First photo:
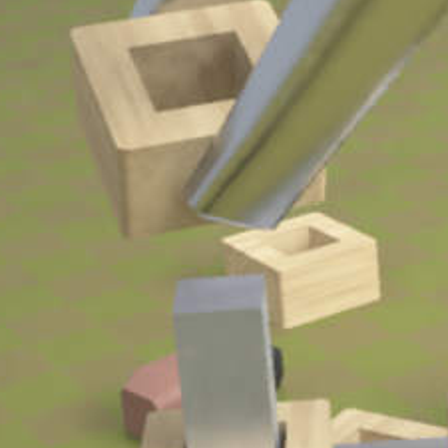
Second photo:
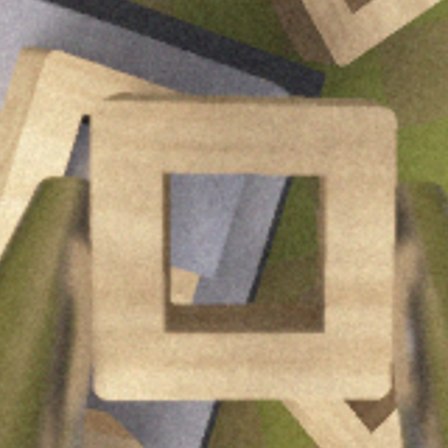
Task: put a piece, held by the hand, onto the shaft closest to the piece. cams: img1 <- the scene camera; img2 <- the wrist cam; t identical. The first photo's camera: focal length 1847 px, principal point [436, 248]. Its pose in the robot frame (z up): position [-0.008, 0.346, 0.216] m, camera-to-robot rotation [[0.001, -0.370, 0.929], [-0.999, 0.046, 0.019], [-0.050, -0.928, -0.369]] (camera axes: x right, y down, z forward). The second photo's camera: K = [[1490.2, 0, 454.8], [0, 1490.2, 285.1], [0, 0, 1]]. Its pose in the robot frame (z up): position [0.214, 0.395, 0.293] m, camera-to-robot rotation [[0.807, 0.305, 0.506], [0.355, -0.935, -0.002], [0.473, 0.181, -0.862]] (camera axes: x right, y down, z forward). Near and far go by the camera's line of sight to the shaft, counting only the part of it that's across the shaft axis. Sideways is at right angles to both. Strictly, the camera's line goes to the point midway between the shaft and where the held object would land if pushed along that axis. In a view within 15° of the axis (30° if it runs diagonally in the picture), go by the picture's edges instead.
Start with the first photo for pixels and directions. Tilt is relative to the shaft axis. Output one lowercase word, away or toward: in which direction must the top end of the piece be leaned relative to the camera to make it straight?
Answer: away
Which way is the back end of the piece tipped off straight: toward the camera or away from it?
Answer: The back end is tipped toward the camera.
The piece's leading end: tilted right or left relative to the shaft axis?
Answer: left
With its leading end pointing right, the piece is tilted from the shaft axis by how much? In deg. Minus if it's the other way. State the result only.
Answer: -4
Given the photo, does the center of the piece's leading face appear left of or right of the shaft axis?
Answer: left
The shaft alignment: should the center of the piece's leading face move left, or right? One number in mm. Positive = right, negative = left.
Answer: 1.1
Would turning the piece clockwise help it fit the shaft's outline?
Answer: Yes.
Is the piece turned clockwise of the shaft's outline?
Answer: No.
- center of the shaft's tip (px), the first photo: [219, 293]
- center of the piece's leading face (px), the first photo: [198, 159]
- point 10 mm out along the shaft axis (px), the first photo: [213, 239]
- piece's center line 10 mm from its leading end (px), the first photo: [197, 111]
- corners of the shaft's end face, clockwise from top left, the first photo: [178, 279], [264, 273], [261, 307], [171, 314]
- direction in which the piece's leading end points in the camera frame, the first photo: [-0.07, 0.75, 0.66]
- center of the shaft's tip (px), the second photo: [180, 213]
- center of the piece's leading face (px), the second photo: [245, 231]
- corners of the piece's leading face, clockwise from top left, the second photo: [105, 92], [382, 99], [377, 363], [108, 363]
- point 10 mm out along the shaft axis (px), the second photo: [203, 223]
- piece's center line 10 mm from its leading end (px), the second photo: [245, 243]
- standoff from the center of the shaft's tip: 24.6 mm
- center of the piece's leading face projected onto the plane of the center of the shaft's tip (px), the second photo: [183, 205]
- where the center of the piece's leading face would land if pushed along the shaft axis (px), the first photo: [212, 293]
